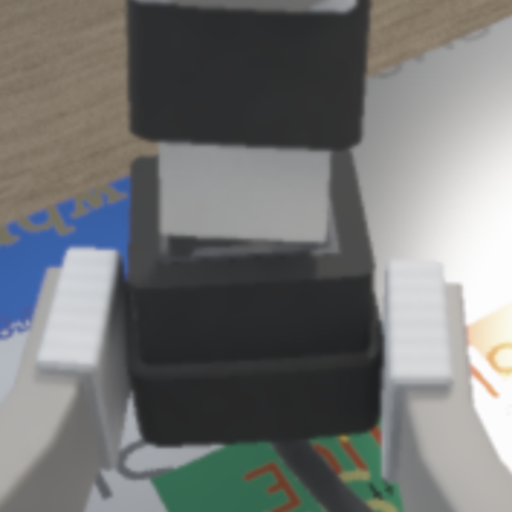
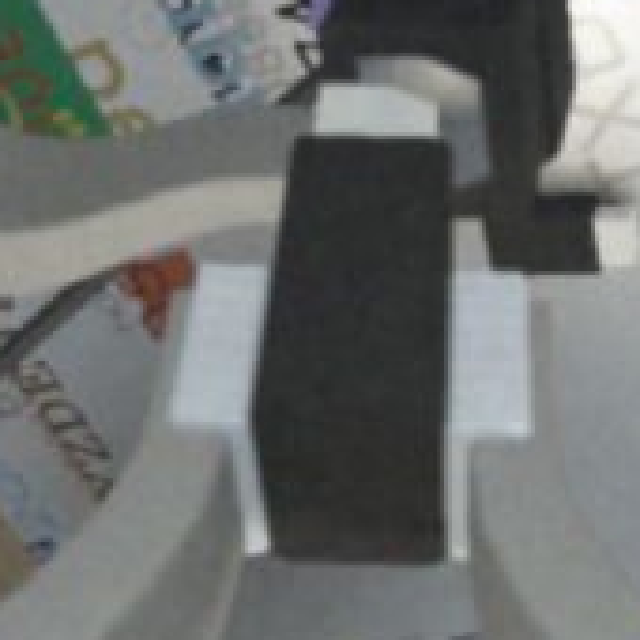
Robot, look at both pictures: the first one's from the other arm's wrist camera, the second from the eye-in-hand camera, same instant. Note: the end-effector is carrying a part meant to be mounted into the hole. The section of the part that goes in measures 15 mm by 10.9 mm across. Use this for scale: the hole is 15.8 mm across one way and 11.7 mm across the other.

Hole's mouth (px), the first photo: [246, 212]
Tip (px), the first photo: [246, 208]
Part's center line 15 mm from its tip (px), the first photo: [249, 66]
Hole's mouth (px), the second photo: [424, 126]
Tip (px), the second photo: [381, 146]
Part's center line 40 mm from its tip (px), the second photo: [354, 471]
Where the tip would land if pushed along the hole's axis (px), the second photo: [390, 124]
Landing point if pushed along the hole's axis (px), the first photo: [247, 237]
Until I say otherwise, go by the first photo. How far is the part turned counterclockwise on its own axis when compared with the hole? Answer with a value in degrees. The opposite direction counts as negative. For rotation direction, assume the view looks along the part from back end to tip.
-7
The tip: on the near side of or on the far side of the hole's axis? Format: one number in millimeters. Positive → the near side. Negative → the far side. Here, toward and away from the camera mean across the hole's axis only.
3
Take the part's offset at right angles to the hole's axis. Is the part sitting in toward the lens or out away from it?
in
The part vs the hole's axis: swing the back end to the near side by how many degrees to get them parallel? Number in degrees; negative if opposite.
11
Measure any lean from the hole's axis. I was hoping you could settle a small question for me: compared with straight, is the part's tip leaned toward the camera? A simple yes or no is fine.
Yes
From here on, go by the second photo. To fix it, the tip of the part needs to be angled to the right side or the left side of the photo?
It needs to be angled to the right side.
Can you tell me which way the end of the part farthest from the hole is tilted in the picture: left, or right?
Right
